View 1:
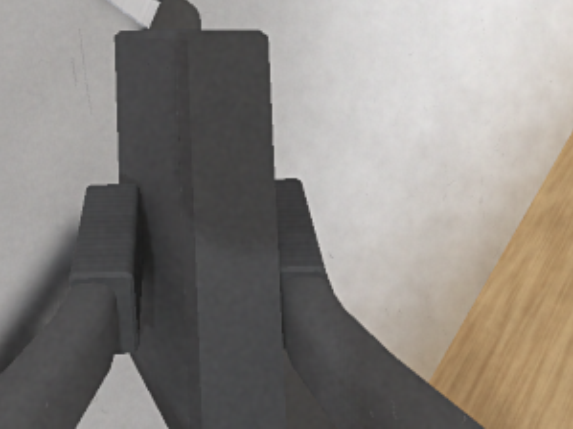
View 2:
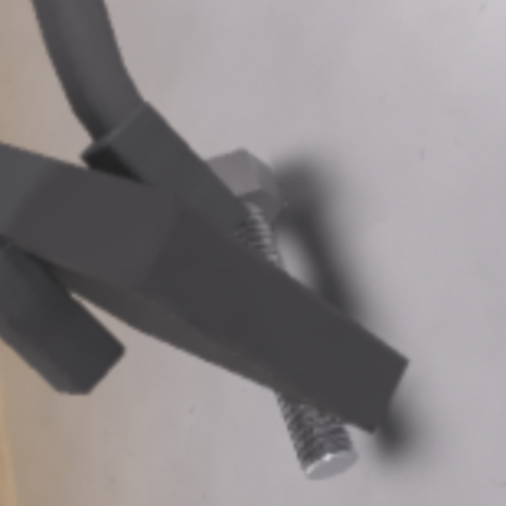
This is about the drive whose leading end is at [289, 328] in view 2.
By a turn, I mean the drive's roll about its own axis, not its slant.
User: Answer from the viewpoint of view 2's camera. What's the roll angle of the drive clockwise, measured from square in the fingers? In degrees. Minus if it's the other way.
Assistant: -17
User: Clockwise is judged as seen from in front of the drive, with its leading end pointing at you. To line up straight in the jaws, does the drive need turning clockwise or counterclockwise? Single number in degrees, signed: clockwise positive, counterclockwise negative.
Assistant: +17
